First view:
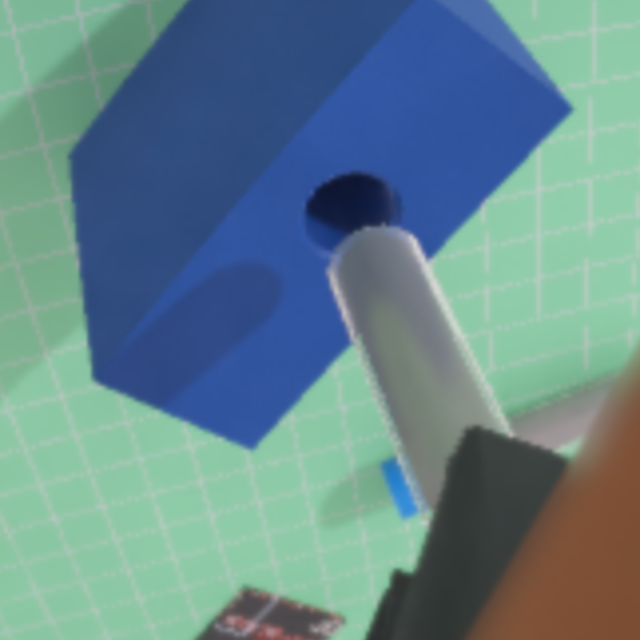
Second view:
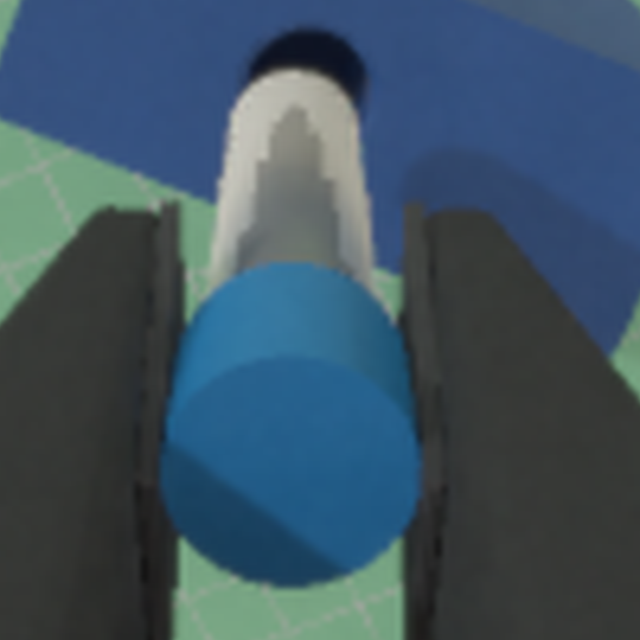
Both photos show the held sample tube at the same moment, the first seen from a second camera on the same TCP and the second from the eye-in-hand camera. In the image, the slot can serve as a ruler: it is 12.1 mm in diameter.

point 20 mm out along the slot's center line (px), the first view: [391, 311]
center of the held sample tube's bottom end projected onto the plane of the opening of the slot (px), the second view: [294, 98]
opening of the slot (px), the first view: [350, 217]
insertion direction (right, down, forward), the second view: [0.00, -0.24, 0.97]
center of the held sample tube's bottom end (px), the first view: [373, 261]
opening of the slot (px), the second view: [308, 92]
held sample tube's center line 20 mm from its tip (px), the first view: [420, 368]
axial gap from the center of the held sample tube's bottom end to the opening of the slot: 11.9 mm
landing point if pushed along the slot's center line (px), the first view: [350, 207]
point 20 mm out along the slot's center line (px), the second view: [309, 150]
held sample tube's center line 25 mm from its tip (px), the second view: [292, 219]
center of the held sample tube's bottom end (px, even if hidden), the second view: [293, 131]
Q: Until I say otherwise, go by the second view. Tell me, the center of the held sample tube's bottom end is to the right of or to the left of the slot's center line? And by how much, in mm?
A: left, 1.4 mm
